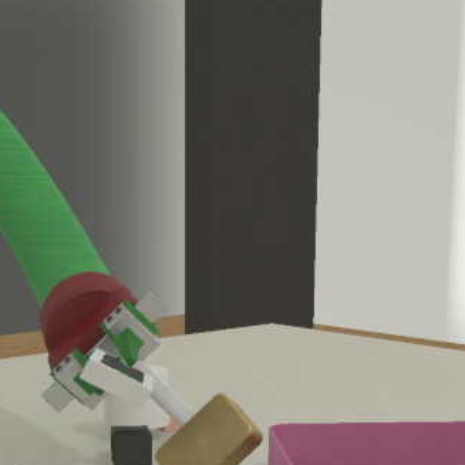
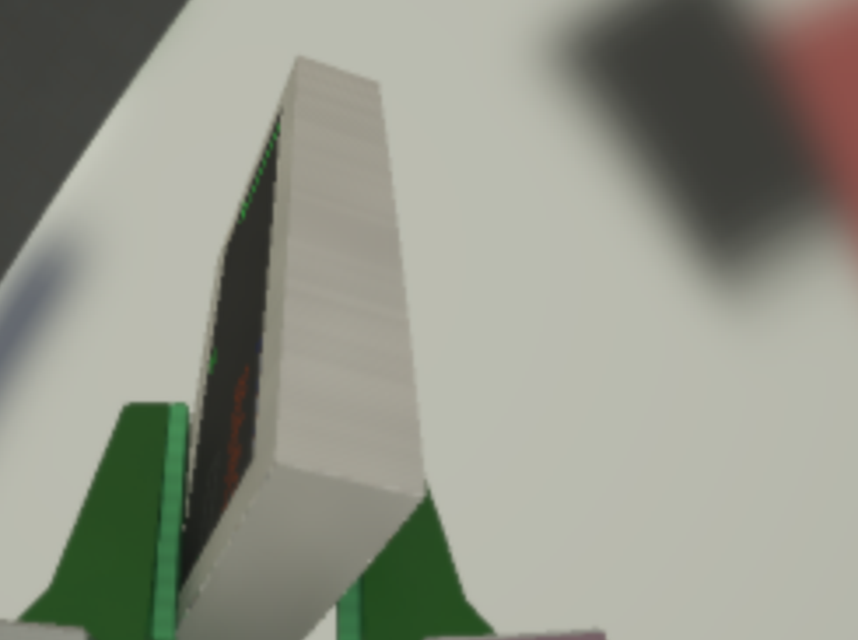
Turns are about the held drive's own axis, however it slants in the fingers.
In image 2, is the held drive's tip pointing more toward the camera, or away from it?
Away
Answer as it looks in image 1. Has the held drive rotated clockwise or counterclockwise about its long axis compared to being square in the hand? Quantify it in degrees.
18 deg counterclockwise
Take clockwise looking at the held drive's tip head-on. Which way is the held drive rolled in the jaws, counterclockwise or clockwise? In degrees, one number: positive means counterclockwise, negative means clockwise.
+18
